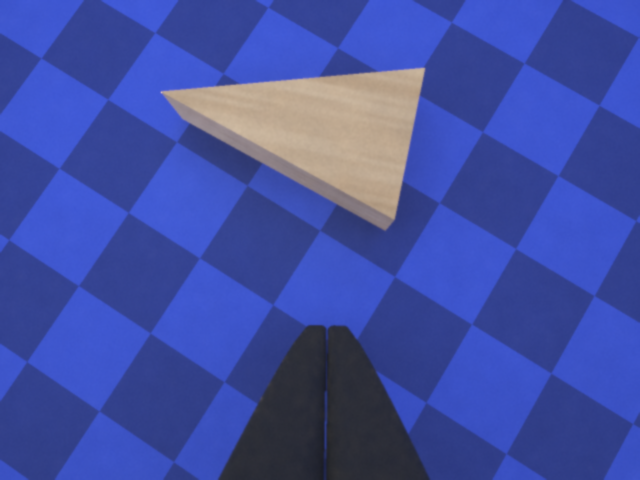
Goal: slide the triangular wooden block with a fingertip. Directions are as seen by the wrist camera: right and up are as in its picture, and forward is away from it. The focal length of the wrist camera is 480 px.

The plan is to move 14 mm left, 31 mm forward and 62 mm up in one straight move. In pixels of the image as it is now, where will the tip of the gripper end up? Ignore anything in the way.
(276, 106)

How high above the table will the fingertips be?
-16 mm

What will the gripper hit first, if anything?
The table
